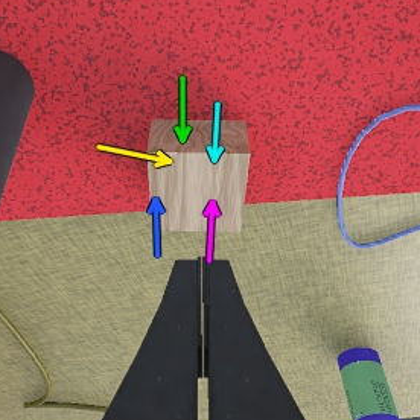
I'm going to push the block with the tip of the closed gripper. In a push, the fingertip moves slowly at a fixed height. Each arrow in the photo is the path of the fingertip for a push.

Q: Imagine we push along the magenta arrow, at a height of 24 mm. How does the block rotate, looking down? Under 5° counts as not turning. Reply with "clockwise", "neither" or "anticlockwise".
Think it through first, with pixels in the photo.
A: The push goes from (209, 260) to (212, 202).
In the photo, it goes mostly up.
The center of mass is at (197, 177). Projected to the push's height, it's at (197, 182).
The push's line passes right of the center of mass.
Pushing up, right of the center of mass, turns it counterclockwise.
Answer: anticlockwise
